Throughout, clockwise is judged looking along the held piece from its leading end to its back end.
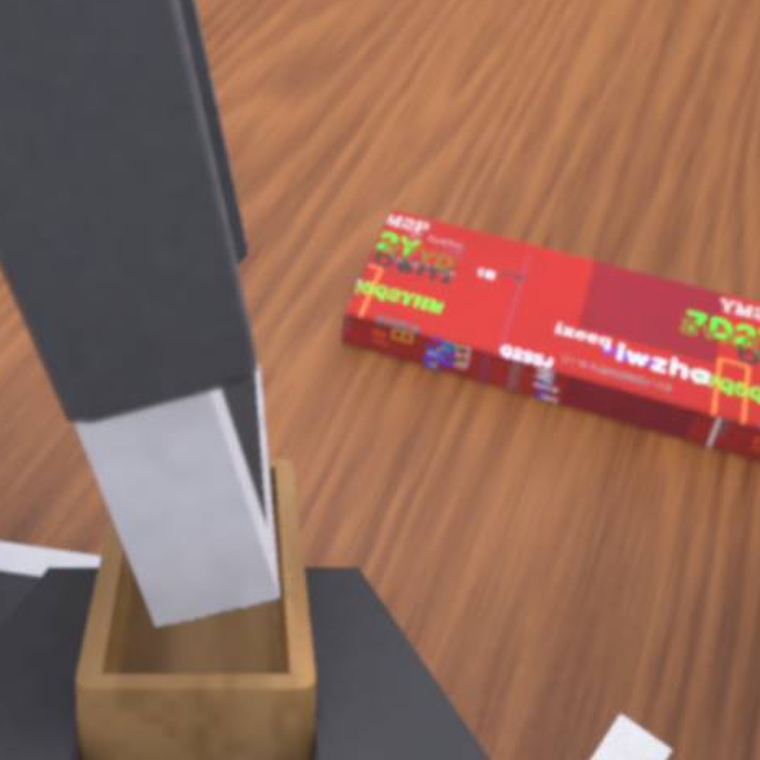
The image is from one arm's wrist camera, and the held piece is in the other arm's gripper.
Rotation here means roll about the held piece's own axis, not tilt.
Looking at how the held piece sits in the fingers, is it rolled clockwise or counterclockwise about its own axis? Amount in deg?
3 degrees counterclockwise
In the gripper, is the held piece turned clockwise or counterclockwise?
Counterclockwise
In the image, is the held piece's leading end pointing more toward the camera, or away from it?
Away
